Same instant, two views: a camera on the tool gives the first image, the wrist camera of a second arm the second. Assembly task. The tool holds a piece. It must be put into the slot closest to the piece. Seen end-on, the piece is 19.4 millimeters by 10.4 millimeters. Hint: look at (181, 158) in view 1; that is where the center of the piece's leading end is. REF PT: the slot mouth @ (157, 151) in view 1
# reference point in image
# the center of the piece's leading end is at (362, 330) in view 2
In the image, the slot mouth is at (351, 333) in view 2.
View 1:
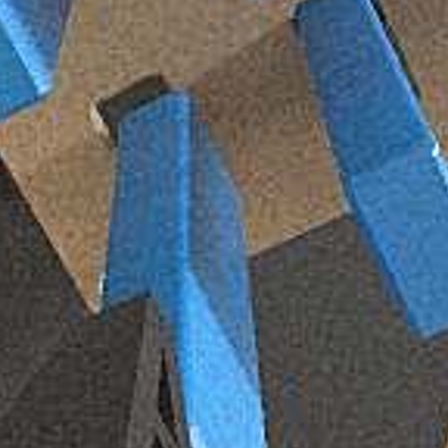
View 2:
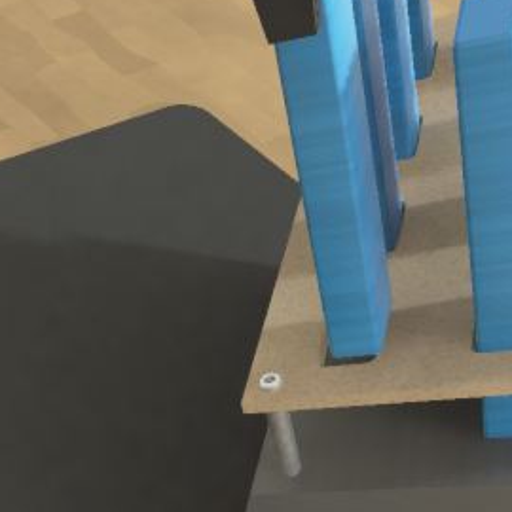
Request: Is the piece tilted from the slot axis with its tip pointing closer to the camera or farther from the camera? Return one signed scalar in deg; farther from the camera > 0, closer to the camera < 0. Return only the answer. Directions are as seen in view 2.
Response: 0

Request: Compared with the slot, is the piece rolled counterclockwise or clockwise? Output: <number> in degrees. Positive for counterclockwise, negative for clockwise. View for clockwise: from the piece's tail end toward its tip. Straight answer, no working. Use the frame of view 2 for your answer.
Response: -1

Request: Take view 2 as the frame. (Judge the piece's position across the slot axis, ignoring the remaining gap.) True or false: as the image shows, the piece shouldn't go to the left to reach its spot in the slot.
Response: False

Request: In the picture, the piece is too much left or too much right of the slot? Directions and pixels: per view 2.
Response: Too much right

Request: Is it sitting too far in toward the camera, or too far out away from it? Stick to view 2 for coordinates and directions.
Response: Too far in toward the camera

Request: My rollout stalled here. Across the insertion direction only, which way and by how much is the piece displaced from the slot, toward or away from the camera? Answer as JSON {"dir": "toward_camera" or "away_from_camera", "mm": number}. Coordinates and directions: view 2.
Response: {"dir": "toward_camera", "mm": 2.5}
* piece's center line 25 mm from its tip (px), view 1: (181, 231)
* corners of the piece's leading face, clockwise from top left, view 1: (126, 118), (181, 92), (235, 197), (180, 222)
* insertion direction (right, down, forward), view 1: [-0.02, -0.34, 0.94]
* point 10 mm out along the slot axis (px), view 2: (344, 295)
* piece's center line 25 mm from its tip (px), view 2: (346, 228)
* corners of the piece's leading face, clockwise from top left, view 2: (348, 307), (389, 303), (377, 354), (335, 358)
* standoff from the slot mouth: 1.9 mm
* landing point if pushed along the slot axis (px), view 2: (363, 337)
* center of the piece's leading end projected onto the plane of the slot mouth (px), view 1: (181, 153)
